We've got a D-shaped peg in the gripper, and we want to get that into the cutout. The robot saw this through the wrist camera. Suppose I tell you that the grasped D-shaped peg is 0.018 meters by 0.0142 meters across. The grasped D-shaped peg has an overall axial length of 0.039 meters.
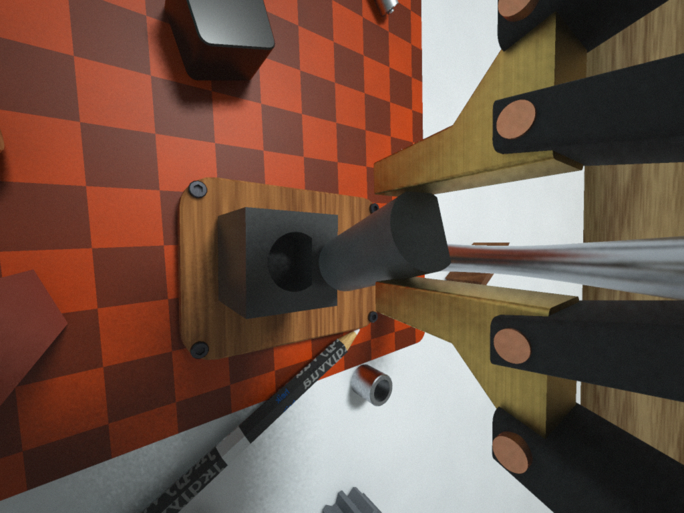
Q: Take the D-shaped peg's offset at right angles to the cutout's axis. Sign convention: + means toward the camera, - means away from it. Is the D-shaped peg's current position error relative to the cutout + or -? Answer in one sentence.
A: The error is -.
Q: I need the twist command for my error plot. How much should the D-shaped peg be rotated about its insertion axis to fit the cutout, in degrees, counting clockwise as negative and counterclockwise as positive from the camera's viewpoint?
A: -2°
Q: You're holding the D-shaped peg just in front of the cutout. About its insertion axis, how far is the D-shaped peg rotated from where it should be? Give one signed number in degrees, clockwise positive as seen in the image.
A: -2°
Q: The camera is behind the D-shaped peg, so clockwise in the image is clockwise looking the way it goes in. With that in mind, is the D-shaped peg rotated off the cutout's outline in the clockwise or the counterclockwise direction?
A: It's rotated off in the counterclockwise direction.
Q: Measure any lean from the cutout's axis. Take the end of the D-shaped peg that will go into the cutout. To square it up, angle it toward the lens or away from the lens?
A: Toward the lens
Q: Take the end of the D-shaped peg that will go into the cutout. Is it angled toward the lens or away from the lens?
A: Away from the lens
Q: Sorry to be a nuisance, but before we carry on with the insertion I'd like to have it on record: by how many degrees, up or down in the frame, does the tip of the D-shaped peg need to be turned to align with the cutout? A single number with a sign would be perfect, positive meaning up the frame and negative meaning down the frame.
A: +13°
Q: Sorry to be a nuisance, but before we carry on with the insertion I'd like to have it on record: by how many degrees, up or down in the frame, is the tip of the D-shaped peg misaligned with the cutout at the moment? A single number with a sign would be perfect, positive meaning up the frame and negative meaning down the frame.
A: -13°
